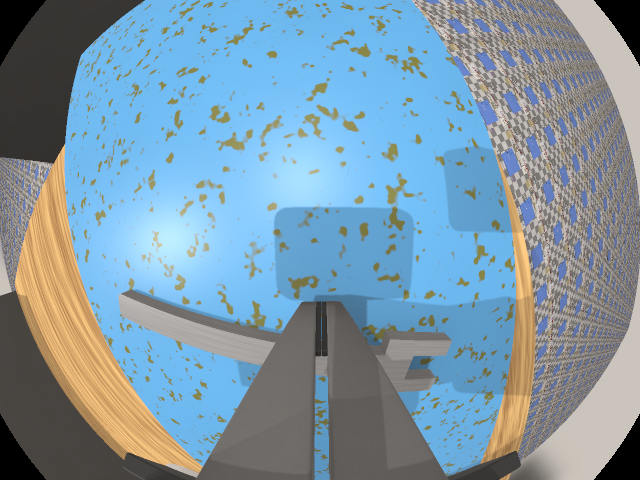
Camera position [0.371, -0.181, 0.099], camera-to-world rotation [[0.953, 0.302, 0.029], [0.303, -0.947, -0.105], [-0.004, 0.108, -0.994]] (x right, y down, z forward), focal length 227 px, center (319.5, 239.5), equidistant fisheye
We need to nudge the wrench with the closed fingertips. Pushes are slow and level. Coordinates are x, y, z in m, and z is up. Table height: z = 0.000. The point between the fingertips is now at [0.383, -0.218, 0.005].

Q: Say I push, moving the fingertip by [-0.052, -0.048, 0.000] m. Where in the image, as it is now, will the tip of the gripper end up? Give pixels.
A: [202, 347]

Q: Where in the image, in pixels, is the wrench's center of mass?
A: [280, 351]

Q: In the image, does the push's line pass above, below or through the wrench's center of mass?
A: Above it

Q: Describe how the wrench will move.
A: It slides, and turns counterclockwise by about 15° (seen from above).
